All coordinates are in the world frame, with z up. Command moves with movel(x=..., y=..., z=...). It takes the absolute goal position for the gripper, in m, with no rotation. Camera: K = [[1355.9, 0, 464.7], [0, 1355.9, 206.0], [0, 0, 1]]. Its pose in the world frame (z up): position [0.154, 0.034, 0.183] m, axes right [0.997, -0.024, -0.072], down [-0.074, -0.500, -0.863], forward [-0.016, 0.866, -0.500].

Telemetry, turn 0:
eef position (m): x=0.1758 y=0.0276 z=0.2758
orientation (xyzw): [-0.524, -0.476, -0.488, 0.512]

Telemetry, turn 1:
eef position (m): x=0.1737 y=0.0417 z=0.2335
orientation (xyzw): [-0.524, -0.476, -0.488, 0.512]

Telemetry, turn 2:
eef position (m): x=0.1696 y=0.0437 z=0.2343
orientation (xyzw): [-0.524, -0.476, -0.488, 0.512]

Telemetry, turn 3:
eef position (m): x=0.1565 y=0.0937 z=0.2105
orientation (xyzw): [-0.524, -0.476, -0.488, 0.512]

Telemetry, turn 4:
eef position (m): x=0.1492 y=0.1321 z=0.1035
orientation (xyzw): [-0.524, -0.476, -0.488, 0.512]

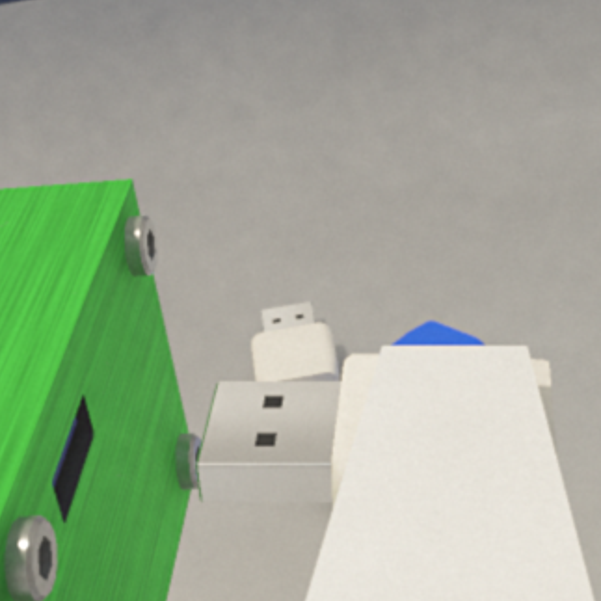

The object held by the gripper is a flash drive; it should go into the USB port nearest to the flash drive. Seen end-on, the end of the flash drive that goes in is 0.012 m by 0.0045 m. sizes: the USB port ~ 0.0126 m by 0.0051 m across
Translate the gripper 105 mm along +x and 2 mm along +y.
movel(x=0.2542, y=0.1341, z=0.1035)
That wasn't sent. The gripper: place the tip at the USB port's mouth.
movel(x=0.1367, y=0.1322, z=0.1026)
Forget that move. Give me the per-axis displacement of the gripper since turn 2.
x=-0.0204 y=0.0884 z=-0.1308
